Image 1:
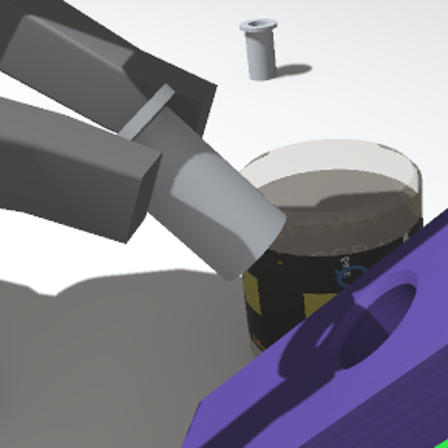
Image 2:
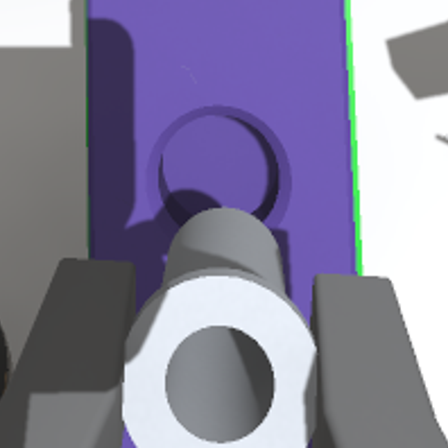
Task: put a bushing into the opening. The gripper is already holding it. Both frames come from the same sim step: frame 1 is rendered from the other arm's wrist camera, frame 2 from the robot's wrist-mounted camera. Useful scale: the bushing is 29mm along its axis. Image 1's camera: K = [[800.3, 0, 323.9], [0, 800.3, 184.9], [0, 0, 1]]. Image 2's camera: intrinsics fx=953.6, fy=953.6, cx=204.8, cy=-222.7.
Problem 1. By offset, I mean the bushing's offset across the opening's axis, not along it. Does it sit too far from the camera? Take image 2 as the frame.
Yes.
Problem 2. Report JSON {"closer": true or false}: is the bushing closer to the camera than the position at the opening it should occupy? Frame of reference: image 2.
{"closer": false}
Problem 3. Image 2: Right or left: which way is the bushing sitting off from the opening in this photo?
right
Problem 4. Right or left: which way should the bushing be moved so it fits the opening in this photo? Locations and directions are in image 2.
left
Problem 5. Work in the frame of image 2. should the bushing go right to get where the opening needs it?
no
